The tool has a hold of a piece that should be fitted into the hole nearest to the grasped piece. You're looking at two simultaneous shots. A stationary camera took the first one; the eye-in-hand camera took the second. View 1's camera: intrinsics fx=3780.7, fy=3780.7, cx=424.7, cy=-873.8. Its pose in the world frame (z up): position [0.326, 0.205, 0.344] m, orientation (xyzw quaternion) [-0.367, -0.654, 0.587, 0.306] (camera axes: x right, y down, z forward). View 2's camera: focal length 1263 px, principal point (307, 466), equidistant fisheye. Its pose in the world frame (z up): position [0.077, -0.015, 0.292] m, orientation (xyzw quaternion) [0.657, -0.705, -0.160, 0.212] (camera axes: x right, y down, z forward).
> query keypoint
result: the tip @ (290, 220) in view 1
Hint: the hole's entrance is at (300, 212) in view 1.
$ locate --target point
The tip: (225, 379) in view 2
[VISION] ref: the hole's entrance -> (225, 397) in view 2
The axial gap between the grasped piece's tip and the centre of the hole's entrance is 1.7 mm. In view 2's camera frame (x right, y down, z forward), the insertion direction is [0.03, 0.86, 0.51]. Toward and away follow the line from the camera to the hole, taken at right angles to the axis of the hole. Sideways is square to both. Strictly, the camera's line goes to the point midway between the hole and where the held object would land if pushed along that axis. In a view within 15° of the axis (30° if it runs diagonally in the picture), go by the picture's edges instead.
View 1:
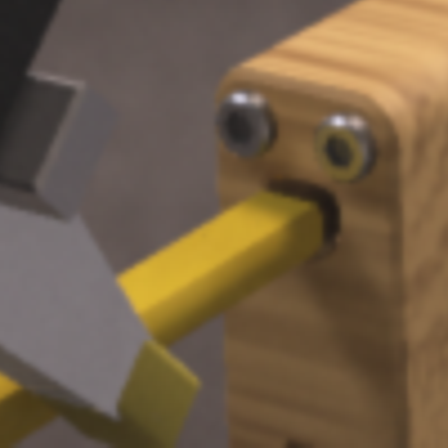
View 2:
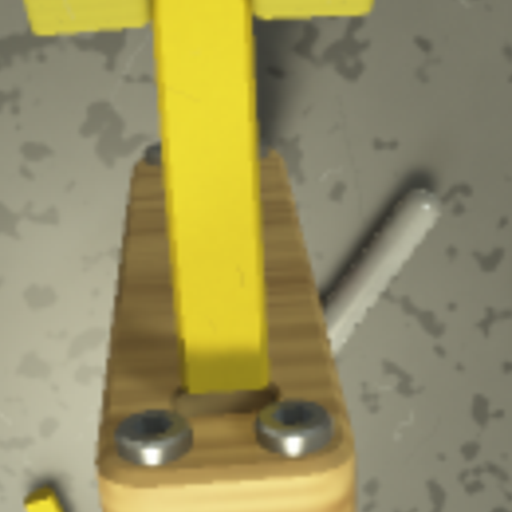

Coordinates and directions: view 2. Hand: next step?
It's lined up and straight, so push it straight in.
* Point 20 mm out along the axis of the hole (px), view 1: (183, 284)
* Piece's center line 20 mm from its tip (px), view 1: (171, 293)
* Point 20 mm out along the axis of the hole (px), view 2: (211, 198)
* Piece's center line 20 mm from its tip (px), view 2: (211, 178)
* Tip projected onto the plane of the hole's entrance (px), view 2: (226, 395)
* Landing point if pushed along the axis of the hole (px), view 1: (299, 214)
